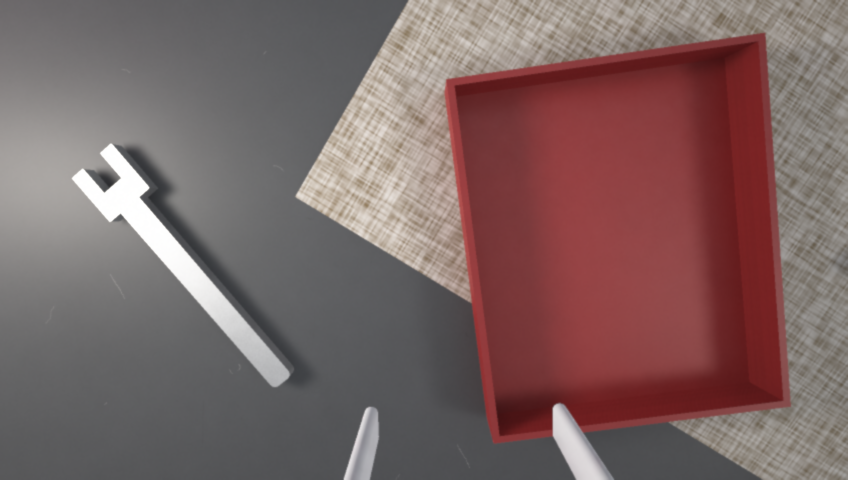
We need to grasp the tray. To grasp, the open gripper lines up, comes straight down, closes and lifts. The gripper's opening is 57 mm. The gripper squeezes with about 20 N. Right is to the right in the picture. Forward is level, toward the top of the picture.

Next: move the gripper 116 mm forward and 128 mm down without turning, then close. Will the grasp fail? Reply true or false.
false

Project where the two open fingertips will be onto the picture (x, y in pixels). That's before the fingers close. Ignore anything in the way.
[401, 130] and [495, 128]

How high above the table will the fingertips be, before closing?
7 mm

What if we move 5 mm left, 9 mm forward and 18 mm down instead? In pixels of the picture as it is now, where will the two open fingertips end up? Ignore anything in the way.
[370, 376] and [525, 373]

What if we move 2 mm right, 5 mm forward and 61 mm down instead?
[398, 347] and [519, 345]

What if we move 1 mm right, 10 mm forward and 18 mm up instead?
[372, 423] and [575, 419]

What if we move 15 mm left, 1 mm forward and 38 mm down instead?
[354, 375] and [491, 372]
